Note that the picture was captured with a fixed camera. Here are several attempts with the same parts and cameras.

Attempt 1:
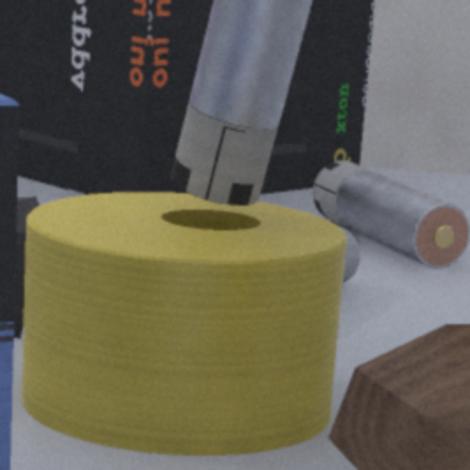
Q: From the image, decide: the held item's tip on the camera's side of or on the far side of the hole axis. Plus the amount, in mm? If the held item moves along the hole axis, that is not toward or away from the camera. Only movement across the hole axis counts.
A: Far side, 4.5 mm
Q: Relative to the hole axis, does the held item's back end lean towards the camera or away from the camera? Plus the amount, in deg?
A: Towards, 6 degrees
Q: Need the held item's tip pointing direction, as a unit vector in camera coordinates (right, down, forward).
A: [-0.24, 0.86, 0.45]

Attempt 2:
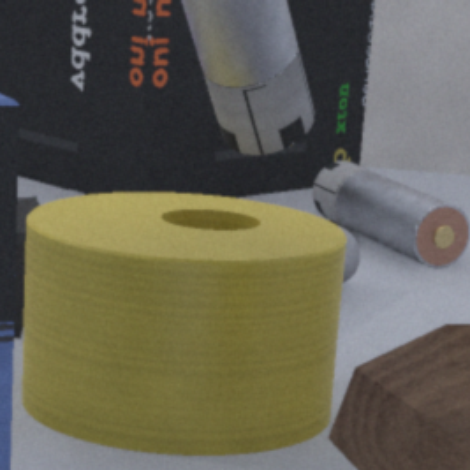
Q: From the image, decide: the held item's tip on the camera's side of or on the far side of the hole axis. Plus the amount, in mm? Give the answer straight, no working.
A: Camera's side, 6.5 mm
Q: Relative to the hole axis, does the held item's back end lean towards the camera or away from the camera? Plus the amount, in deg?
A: Towards, 29 degrees
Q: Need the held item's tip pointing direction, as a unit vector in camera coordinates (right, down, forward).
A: [0.24, 0.63, 0.74]

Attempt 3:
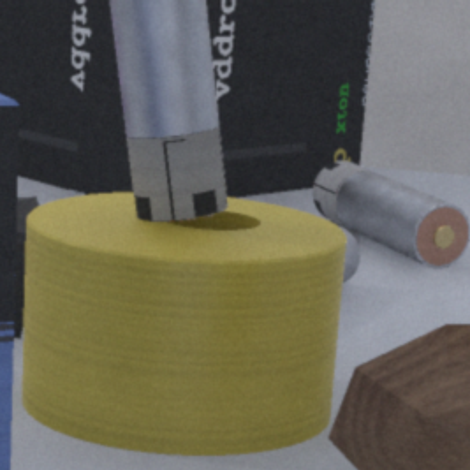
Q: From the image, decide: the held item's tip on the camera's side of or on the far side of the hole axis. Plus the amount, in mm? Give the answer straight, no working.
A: Camera's side, 3.5 mm
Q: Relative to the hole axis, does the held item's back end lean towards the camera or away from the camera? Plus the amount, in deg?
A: Away, 2 degrees
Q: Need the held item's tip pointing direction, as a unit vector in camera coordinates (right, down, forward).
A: [0.11, 0.94, 0.33]

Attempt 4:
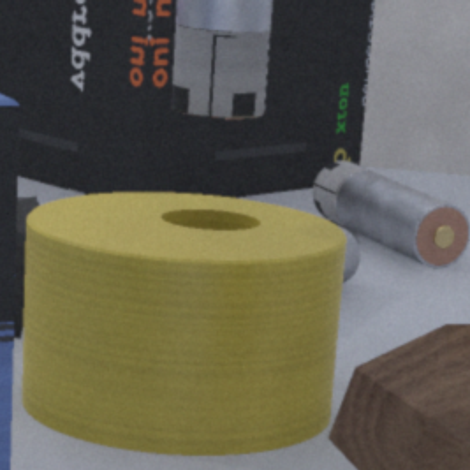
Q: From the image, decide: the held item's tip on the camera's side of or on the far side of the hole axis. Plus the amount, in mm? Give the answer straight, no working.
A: 0.0 mm
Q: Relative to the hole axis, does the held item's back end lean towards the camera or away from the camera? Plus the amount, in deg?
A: 0 degrees
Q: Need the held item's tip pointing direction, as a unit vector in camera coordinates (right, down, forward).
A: [-0.06, 0.93, 0.36]

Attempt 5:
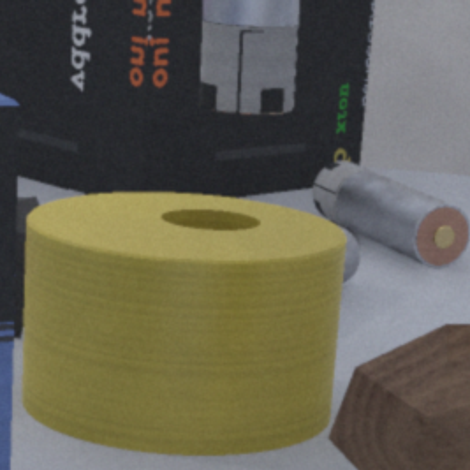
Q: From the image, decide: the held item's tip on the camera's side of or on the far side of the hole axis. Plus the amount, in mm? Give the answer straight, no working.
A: Camera's side, 3.9 mm
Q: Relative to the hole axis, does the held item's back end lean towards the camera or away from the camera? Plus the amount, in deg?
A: 0 degrees
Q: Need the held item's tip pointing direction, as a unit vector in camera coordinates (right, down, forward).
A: [-0.04, 0.93, 0.36]

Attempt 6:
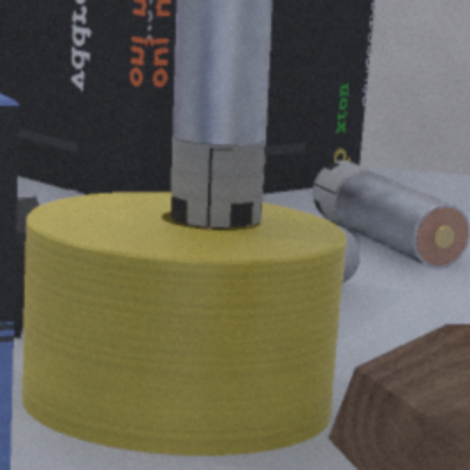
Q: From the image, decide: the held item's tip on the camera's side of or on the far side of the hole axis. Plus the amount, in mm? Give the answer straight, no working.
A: Camera's side, 1.5 mm
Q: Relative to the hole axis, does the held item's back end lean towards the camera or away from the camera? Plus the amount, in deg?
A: 0 degrees
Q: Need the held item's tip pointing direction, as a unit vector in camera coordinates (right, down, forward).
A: [-0.04, 0.93, 0.36]

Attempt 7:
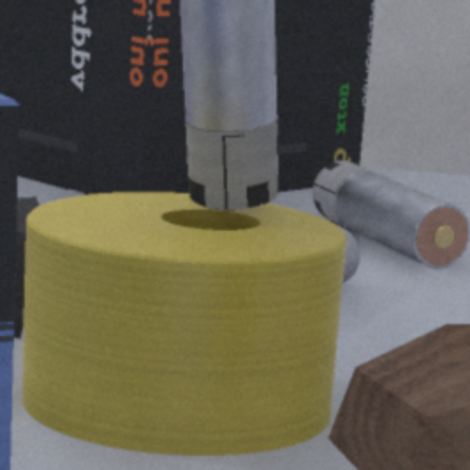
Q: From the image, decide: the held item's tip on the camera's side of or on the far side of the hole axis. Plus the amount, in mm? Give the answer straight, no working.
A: Far side, 8.8 mm
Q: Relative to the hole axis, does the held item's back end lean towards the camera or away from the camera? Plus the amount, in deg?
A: Towards, 9 degrees
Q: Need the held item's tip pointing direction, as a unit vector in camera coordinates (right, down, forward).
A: [0.04, 0.87, 0.50]
